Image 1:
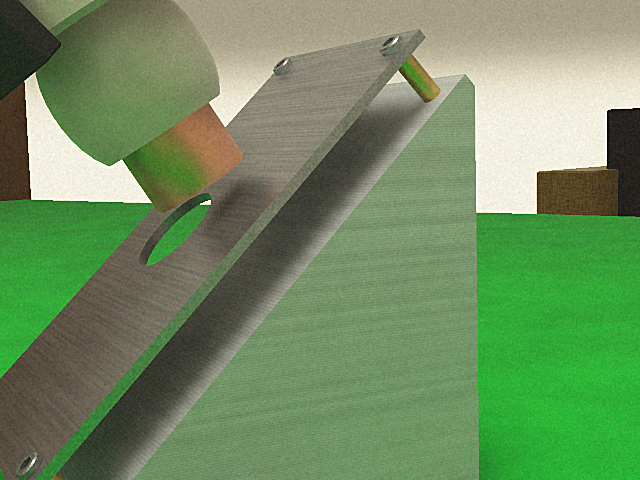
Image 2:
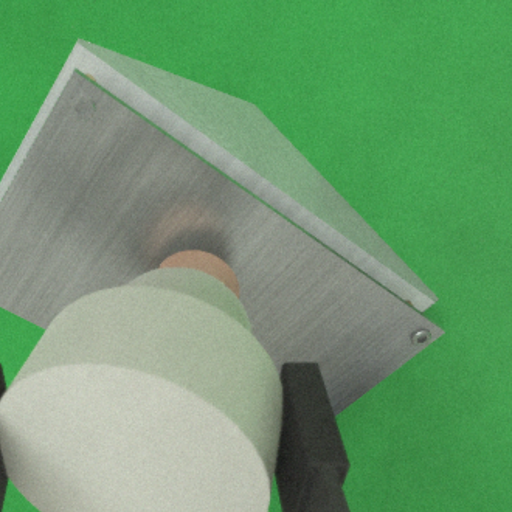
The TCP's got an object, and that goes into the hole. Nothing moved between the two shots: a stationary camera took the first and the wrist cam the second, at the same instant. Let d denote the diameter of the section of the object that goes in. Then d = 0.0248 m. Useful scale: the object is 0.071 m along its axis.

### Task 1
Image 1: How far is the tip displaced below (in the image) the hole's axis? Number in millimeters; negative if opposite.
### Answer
-12.5
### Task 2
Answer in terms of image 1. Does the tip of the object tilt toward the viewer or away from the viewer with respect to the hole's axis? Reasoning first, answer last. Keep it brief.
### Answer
If it were straight, the object would be seen about 74° from end-on
It's seen about 85° from end-on
Its rear end leans 85 - 74 = 11° away from the viewer, so its tip points toward the viewer
Answer: Toward
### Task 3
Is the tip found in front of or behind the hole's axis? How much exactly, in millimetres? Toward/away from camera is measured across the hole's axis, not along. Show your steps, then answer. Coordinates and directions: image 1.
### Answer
Image 1: tip at (202, 185), hole at (174, 229)
Image 2: tip at (197, 287), hole at (194, 320)
Let g be the gap along the axis, d the offset away from image 1's camera, and s the offset downward in image 1
s ≈ -12.5 mm
In image 1 it looks 2.6 mm out along the axis: 0.96 g + 0.29 d + 0.01 s = 2.6
In image 2 it looks 1.6 mm across the axis (right is positive): -0.81 d + 0.58 s = 1.6
Solving: g = 6.1 mm, d = -10.9 mm
Answer: 10.9 mm in front
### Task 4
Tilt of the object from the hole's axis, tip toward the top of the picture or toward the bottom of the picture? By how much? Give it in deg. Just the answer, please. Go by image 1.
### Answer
11° down
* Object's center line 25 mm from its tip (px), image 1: (143, 98)
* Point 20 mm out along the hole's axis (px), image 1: (118, 175)
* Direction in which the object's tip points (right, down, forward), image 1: [0.54, 0.82, 0.20]
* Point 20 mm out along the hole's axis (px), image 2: (199, 362)
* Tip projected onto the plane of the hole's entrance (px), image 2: (195, 275)
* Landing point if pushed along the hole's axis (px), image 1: (219, 202)
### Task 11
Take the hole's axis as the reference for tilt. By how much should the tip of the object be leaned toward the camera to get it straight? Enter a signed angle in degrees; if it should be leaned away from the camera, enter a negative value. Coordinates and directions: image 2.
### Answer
3°
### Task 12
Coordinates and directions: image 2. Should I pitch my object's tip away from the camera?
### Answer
No.
